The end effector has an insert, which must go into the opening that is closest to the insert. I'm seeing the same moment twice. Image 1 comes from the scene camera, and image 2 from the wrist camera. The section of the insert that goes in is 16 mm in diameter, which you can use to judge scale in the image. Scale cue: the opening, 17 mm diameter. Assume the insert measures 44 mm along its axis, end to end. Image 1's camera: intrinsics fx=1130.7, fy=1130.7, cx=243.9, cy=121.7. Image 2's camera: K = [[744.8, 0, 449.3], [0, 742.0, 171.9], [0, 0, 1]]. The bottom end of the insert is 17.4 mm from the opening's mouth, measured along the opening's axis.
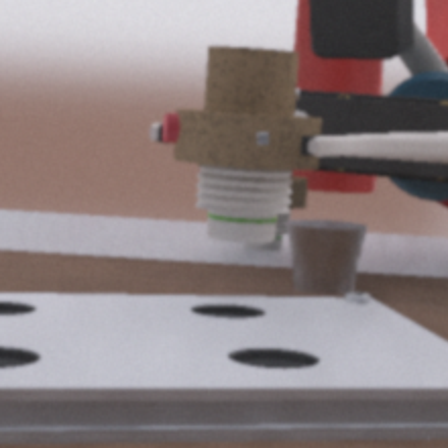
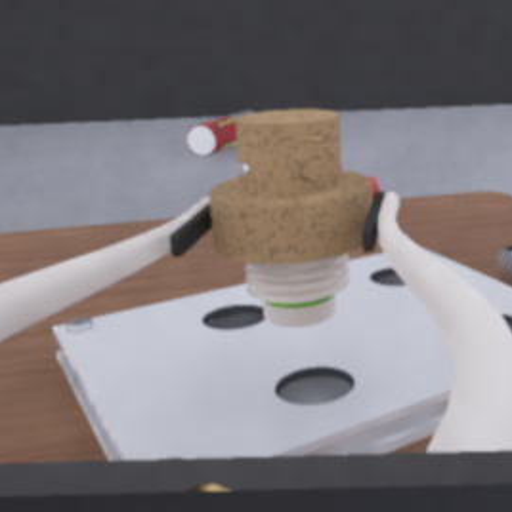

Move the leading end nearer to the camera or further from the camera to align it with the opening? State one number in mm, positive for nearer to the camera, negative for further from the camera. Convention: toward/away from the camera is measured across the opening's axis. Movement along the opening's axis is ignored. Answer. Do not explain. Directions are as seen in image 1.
-1.2

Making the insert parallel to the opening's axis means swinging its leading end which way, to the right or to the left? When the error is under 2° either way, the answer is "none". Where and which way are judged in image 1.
none

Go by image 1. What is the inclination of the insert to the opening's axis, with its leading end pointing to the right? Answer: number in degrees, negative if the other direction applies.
-1

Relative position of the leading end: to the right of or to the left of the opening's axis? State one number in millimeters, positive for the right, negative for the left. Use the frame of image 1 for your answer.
2.1

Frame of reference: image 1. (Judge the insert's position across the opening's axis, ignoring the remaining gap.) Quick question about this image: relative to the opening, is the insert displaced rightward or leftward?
It's displaced rightward.

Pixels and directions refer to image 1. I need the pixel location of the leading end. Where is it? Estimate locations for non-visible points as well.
[240, 238]

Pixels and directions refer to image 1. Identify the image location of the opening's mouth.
[228, 311]

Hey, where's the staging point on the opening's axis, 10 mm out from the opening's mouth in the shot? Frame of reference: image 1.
[230, 268]

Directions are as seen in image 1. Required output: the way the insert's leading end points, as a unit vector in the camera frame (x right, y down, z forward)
[-0.07, 1.00, 0.02]

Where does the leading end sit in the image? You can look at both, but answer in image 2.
[301, 313]

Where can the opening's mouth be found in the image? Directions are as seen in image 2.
[315, 385]

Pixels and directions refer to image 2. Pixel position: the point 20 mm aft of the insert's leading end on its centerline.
[295, 227]

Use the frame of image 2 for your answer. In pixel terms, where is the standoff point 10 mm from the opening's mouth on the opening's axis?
[313, 344]

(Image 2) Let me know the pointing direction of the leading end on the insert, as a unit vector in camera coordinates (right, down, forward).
[0.02, 0.98, 0.21]

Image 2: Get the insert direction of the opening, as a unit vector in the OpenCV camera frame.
[0.00, 0.98, 0.21]

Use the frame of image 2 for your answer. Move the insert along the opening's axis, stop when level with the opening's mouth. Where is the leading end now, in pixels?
[304, 384]

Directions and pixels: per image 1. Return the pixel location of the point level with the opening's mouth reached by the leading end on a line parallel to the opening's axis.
[237, 312]
